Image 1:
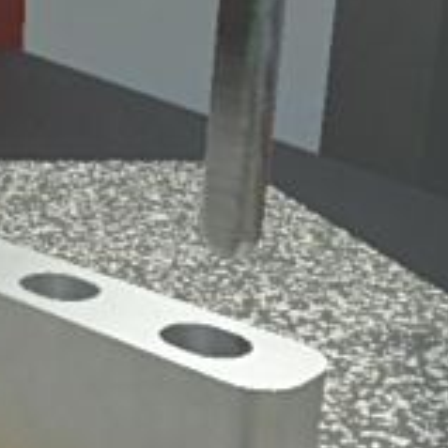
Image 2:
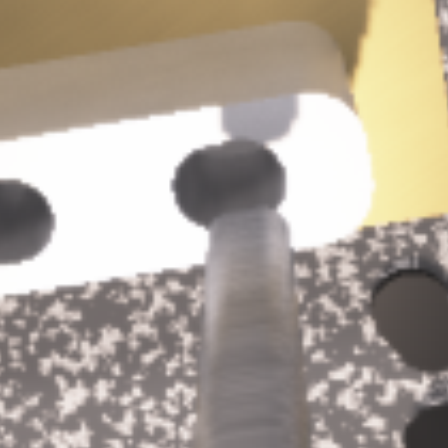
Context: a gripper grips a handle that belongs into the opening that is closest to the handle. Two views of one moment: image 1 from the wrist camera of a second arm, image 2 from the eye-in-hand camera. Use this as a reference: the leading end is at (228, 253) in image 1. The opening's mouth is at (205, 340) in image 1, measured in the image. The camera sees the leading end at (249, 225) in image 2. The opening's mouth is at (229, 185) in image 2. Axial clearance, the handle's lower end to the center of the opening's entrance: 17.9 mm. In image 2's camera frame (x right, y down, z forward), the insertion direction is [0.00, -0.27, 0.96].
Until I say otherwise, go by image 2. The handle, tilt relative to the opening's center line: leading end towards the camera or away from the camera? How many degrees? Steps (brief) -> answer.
If it were straight, the handle would be seen about 23° from end-on
It's seen about 23° from end-on
Its rear end leans 23 - 23 = 0°
Answer: 0°
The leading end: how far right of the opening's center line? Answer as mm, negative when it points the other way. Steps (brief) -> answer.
Leading end at (249, 225), opening at (229, 185)
Gap along the axis ≈ 17.9 mm
Pushed straight in, it lands at (248, 181)
Its miss has a component of 18.5 px right
Scale that way ≈ 6.31 px/mm
Offset = 18.5 / 6.31 = 2.9 mm
Answer: 2.9
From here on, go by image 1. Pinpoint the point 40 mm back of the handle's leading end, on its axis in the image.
(248, 36)
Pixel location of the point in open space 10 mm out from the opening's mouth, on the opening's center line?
(210, 290)
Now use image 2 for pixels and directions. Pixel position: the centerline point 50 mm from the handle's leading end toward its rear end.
(252, 409)
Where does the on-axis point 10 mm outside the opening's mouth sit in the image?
(229, 209)
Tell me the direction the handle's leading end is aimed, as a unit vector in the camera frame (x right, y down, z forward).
[-0.01, -0.27, 0.96]
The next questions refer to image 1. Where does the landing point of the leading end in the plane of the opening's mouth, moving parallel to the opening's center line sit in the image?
(219, 344)
